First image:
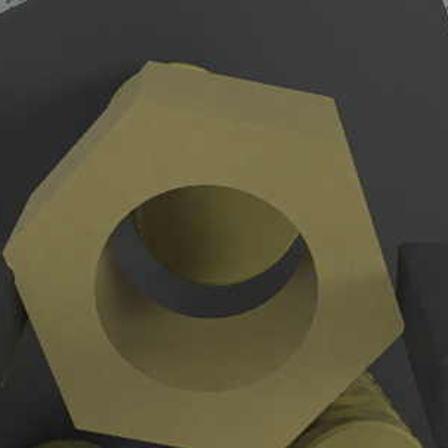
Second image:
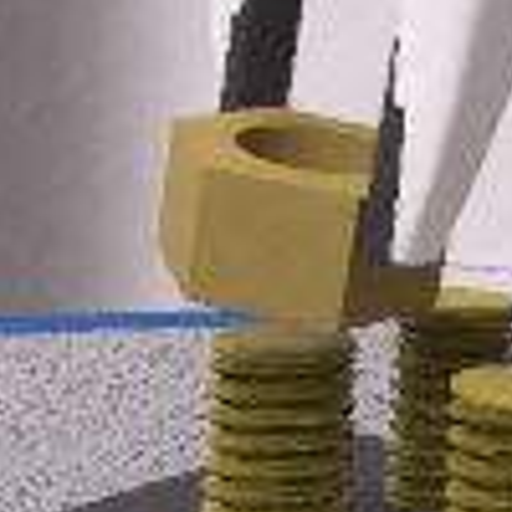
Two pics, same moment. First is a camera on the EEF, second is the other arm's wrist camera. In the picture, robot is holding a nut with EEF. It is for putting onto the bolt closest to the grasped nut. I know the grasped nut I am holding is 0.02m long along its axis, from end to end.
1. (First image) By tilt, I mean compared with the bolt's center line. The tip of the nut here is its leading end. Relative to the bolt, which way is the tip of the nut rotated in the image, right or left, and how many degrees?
Right, 13 degrees
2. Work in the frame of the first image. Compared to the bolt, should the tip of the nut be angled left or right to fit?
Left.
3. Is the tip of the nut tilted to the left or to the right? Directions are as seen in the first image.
The tip is tilted to the right.
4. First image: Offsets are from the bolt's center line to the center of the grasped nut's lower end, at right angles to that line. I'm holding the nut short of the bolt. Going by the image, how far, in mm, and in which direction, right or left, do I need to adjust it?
4.0 mm, right
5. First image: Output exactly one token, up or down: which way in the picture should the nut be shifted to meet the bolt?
down
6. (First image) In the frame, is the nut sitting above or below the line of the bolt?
Above
